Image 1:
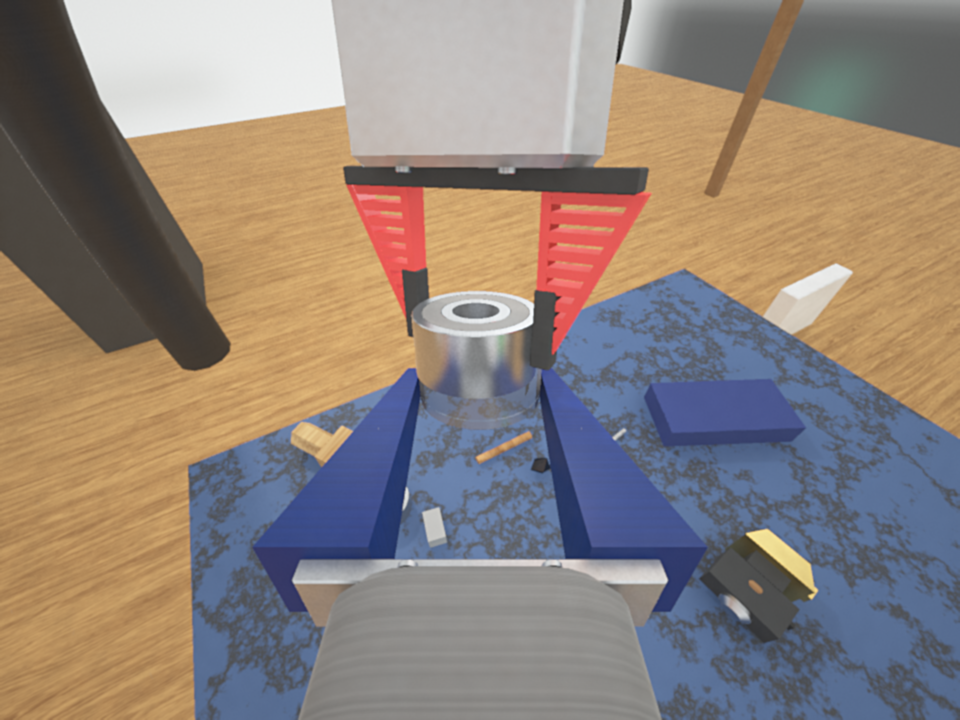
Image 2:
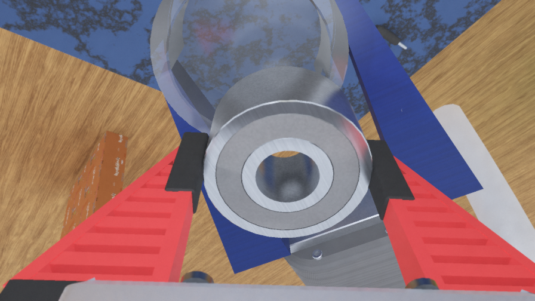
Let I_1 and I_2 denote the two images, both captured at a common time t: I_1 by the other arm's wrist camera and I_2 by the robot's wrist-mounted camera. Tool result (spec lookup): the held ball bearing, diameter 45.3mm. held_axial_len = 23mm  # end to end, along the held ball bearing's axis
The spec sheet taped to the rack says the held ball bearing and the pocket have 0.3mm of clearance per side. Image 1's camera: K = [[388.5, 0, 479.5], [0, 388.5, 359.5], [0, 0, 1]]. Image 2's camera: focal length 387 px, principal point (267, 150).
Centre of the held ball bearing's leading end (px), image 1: (476, 366)
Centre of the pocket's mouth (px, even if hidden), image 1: (479, 339)
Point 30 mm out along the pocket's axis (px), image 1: (479, 271)
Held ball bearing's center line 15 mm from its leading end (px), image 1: (476, 330)
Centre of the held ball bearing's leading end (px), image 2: (283, 134)
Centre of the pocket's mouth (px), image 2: (249, 61)
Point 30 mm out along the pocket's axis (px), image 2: (246, 109)
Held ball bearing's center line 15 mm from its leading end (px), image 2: (286, 161)
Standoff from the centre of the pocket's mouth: 0.1 mm
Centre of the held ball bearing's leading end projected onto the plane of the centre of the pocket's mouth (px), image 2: (283, 134)
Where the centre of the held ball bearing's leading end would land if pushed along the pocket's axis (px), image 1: (476, 366)
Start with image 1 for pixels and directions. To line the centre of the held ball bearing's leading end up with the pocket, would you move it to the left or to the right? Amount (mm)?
1.5 mm right
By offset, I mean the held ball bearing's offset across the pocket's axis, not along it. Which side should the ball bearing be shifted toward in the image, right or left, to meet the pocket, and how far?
Right, 1.5 mm
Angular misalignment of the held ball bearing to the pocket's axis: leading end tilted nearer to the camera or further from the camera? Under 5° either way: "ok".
ok
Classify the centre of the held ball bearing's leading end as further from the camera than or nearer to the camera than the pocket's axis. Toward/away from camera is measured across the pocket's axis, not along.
Nearer
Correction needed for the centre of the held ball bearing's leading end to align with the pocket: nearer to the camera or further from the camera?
Further
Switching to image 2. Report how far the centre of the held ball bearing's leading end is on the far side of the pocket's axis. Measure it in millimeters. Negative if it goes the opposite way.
24.1
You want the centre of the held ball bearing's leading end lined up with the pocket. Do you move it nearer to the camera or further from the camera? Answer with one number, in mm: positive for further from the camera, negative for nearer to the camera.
-24.1
